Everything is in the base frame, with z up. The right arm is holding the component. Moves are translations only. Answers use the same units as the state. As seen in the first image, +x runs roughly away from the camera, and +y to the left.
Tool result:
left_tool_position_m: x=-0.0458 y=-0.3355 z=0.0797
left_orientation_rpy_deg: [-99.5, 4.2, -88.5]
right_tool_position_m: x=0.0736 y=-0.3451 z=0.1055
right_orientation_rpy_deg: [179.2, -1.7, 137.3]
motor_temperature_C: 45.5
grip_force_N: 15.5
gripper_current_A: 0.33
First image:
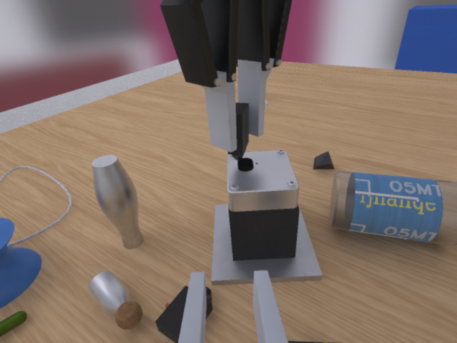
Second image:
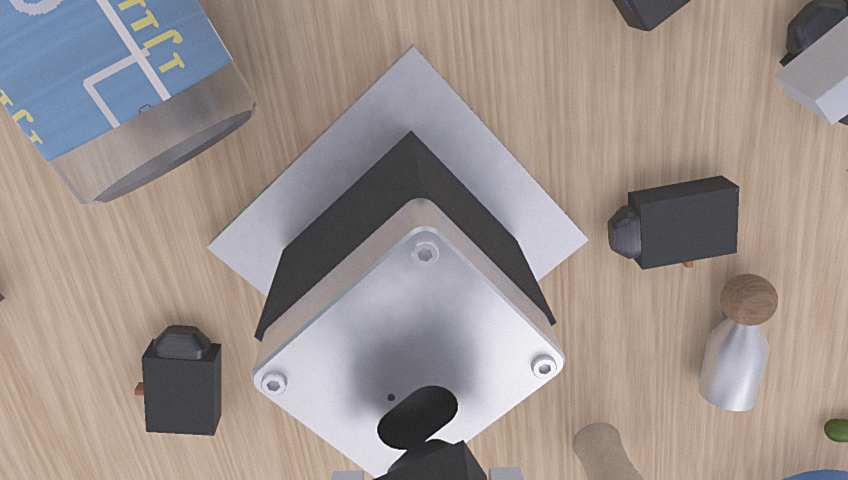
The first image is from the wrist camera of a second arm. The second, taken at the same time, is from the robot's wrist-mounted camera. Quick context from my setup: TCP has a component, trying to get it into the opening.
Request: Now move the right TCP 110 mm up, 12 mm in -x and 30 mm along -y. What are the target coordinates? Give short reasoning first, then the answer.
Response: Now at x=0.0736 y=-0.3451 z=0.1055
Move by x=-0.0120 y=-0.0300 z=0.1100
x: 0.0736 - 0.0120 = 0.0616
y: -0.3451 - 0.0300 = -0.3751
z: 0.1055 + 0.1100 = 0.2155
Answer: x=0.0616 y=-0.3751 z=0.2155
